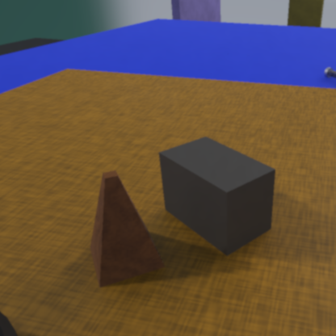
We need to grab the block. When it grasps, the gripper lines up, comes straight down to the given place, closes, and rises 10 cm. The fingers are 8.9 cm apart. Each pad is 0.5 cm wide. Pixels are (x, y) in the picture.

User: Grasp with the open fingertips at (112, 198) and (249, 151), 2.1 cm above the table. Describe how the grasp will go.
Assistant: It's held firmly, and lifts cleanly.
